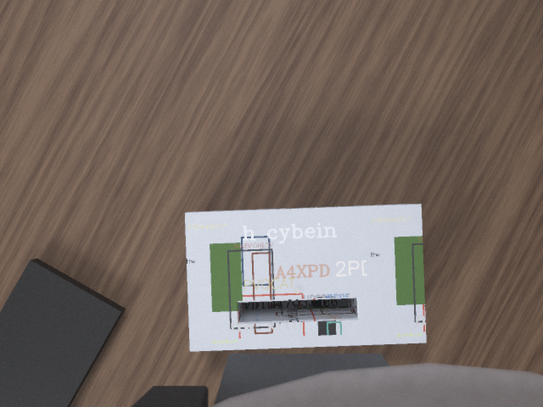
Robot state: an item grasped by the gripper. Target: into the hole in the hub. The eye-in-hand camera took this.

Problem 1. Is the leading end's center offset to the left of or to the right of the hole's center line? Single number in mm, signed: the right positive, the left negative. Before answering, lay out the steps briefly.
Leading end at (304, 364), hole at (298, 310)
Gap along the axis ≈ 40.5 mm
Pushed straight in, it lands at (297, 327)
Its miss has a component of 0.9 px to the left
Scale that way ≈ 3.02 px/mm
Offset = 0.9 / 3.02 = 0.3 mm
Answer: -0.3
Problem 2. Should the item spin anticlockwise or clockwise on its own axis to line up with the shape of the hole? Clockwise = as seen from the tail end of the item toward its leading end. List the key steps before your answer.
Across its leading end, its midline runs from (229, 364) to (380, 364)
Matched to the hole, that would run from (229, 367) to (380, 362)
So it's rolled about 2° clockwise
Answer: anticlockwise
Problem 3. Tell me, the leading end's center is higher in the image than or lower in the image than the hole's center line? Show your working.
Leading end at (304, 364), hole at (298, 310)
Gap along the axis ≈ 40.5 mm
Pushed straight in, it lands at (297, 327)
Its miss has a component of 16.9 px toward the bottom of the picture
Scale that way ≈ 3.02 px/mm
Offset = 16.9 / 3.02 = 5.6 mm
Answer: lower
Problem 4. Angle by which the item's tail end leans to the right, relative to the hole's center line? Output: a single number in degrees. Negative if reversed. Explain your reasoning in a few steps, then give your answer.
Leading end at (304, 364)
10 mm back along its center line: (307, 377)
If it were straight, that would be at (307, 377)
The difference has a component of 0.1 px to the left
At about 4.24 px/mm, that's 0.1 / 4.24 = 0.0 mm
Its tail end leans asin(0.0 / 10) = 0° that way
Answer: 0
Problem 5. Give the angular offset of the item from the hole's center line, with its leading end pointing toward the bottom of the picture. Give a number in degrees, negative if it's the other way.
0
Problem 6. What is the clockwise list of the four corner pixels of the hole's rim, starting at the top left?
(238, 302), (357, 298), (357, 318), (238, 322)
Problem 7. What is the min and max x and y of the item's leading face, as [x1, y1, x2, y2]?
[229, 353, 380, 376]
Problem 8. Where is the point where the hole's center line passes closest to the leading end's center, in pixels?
(306, 342)
